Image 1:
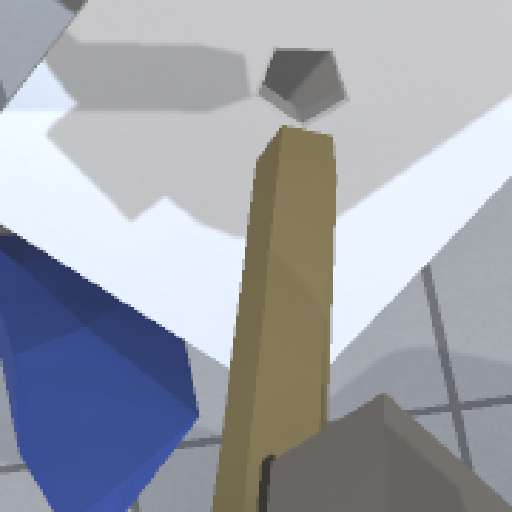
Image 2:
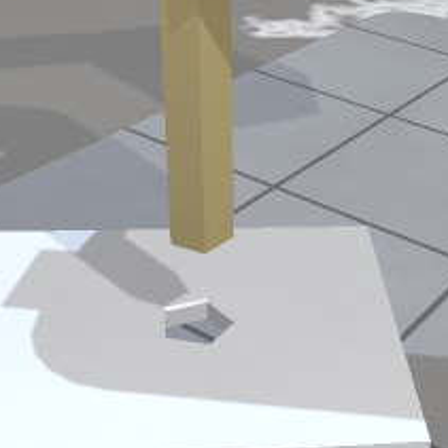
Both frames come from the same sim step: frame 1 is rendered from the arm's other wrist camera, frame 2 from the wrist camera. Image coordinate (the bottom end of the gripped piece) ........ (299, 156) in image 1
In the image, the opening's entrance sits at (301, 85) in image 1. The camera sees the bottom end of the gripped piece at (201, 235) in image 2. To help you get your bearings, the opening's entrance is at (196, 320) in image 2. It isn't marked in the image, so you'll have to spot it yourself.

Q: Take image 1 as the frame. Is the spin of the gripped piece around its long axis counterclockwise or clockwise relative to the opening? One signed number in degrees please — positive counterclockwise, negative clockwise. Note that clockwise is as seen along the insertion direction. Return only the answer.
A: -12.3
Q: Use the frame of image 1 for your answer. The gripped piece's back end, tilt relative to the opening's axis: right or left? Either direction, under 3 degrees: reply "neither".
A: neither
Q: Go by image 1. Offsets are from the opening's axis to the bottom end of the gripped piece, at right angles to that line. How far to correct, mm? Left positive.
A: 0.7 mm
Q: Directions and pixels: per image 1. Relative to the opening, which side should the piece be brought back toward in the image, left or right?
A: Left
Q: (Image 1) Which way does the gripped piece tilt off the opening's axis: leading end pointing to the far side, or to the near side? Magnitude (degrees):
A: 4.7 degrees to the near side
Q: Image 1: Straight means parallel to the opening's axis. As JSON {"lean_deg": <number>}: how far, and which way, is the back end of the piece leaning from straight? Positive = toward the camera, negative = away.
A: {"lean_deg": -4.7}
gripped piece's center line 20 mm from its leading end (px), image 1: (286, 329)
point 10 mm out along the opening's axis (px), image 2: (199, 246)
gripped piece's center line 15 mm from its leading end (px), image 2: (198, 119)
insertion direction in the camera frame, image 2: [-0.09, 0.94, 0.33]
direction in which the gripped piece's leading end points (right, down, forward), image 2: [-0.05, 0.91, 0.41]
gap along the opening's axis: 11.9 mm
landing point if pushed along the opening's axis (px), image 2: (198, 324)
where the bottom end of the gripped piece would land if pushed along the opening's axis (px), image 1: (308, 88)
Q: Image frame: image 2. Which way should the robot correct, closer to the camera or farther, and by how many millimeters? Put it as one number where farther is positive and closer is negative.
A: +0.7 mm
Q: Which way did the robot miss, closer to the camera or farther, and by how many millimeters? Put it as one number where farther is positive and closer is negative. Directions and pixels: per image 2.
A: -0.7 mm
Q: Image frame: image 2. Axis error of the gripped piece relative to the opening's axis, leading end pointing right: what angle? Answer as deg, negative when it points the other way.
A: 3.0
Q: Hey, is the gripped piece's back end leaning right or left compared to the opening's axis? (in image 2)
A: left
